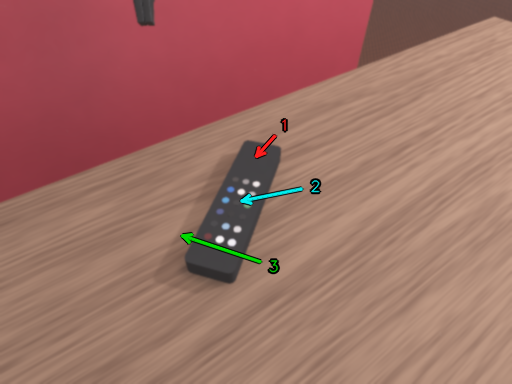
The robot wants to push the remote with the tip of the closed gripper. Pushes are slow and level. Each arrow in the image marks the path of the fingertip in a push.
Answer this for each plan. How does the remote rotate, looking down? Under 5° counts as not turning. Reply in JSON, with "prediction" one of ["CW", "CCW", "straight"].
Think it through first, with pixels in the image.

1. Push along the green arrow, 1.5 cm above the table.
Center of mass: (240, 200)
Path: (259, 261) to (182, 235)
Looking along the push, its line passes 6.6 cm left of the center of mass.
Pushing on the left turns it clockwise.
Answer: {"prediction": "CW"}
